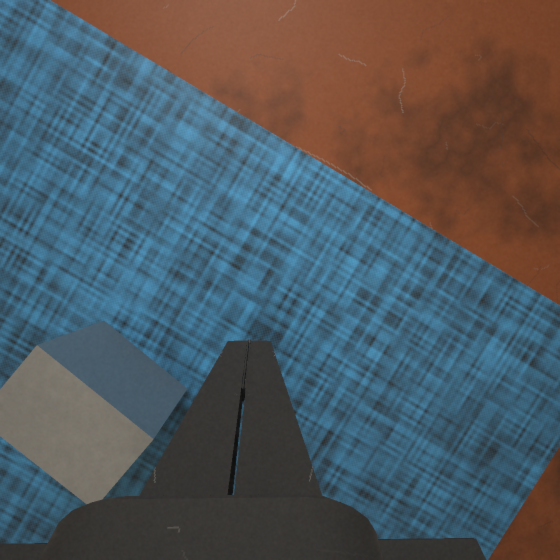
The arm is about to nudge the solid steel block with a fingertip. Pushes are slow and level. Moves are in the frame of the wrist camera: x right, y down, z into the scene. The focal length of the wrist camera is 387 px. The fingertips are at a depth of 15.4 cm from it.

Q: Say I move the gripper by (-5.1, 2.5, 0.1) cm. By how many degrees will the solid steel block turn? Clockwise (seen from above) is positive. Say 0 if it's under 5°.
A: 51

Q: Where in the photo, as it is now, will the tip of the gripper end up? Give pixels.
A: (122, 407)

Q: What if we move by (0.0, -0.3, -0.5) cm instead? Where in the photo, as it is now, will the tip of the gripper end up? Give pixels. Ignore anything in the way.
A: (248, 339)

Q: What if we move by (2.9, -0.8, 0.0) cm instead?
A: (323, 324)

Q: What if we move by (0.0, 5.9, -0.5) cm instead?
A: (249, 499)

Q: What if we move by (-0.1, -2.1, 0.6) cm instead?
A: (248, 292)

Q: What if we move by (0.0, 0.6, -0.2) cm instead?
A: (249, 361)

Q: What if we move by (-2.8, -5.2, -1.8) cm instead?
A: (165, 205)
